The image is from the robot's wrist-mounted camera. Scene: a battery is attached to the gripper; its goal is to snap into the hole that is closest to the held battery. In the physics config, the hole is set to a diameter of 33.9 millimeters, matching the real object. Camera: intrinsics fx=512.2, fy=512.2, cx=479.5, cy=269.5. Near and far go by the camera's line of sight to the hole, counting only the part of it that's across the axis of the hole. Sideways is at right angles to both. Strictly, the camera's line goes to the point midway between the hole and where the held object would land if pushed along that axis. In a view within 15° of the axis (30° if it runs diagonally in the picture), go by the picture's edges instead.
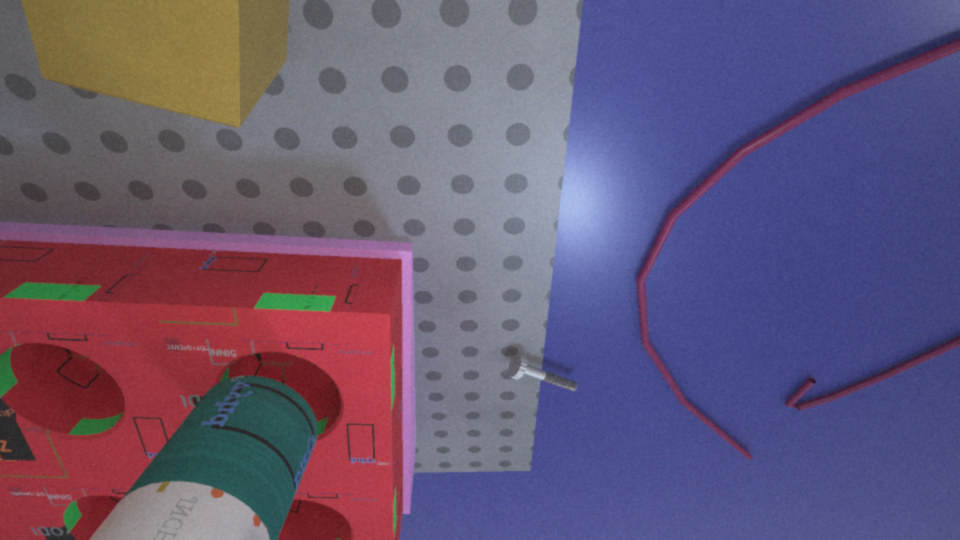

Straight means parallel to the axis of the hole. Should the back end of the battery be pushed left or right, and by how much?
Right, 4°
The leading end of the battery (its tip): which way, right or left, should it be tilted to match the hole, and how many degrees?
Left, 4°
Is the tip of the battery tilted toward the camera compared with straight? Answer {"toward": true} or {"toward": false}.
{"toward": false}
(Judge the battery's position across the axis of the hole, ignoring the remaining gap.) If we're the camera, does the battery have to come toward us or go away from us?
toward us
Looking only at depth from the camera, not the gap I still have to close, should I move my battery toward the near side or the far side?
Toward the near side.
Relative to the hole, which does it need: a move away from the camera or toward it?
toward
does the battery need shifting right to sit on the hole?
yes
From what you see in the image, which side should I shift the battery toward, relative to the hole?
The right
